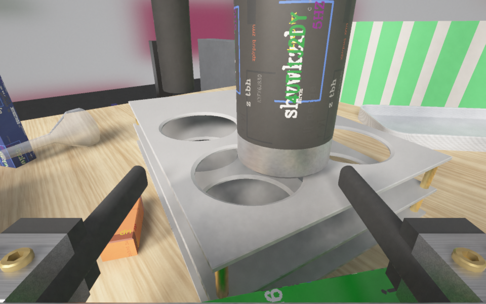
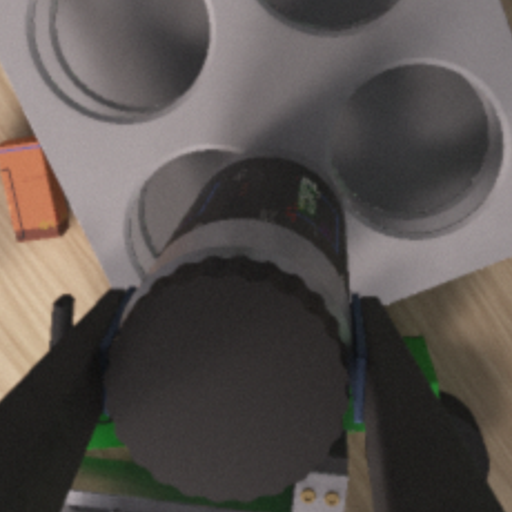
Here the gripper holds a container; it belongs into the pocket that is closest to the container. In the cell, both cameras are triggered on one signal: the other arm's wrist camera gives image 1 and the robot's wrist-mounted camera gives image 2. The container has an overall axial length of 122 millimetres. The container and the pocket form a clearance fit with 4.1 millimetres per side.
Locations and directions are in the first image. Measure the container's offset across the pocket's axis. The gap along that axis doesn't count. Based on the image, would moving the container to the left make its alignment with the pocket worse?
No

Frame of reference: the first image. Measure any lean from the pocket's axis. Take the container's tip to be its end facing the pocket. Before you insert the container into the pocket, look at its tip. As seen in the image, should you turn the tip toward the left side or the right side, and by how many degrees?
The left side, 2 degrees

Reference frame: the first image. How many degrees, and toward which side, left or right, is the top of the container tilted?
2 degrees, left

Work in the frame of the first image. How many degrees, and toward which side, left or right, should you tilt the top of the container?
2 degrees, right

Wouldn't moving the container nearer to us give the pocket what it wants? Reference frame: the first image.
Yes

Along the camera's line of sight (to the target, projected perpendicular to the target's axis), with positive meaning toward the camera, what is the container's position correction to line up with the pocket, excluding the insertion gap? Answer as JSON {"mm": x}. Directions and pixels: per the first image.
{"mm": 10}

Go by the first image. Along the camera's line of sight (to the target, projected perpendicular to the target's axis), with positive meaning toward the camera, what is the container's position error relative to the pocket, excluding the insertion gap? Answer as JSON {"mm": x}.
{"mm": -10}
